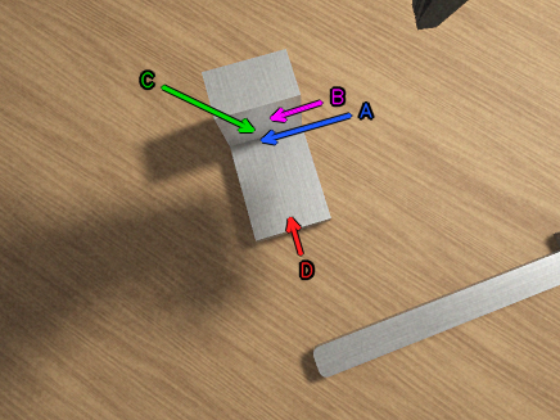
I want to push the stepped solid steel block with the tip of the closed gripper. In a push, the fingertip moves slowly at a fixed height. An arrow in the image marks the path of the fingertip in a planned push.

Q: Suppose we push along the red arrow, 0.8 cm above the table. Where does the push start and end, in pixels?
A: From [300, 253] to [290, 219]

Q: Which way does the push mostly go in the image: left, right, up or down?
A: up

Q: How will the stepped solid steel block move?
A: It slides along with almost no turn.
